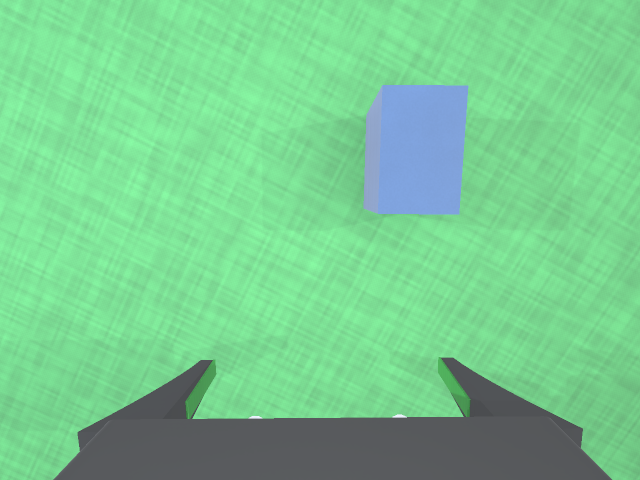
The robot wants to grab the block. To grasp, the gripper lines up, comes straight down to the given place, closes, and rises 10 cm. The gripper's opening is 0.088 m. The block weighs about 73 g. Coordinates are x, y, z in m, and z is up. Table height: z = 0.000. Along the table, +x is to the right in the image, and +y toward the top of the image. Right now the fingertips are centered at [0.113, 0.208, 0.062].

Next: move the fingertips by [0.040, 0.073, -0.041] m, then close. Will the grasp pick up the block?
Yes.
